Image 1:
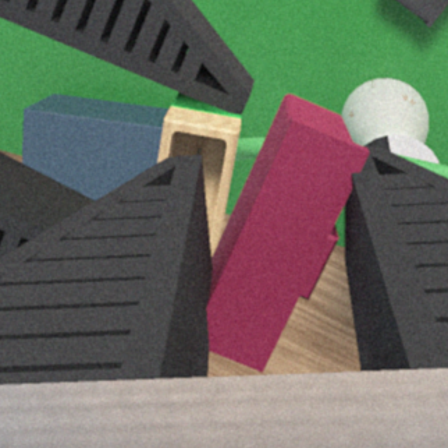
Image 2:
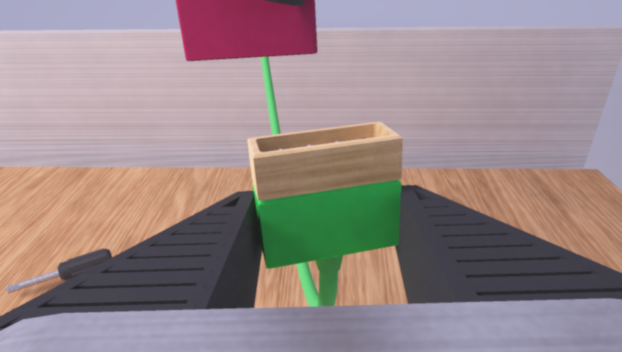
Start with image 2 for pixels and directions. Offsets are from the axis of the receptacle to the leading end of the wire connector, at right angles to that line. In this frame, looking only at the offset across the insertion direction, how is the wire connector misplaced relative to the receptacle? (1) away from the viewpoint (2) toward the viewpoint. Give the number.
1
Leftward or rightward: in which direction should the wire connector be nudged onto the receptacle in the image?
Rightward
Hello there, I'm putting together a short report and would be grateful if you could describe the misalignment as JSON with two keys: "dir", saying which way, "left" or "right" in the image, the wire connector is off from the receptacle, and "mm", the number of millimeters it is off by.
{"dir": "left", "mm": 13}
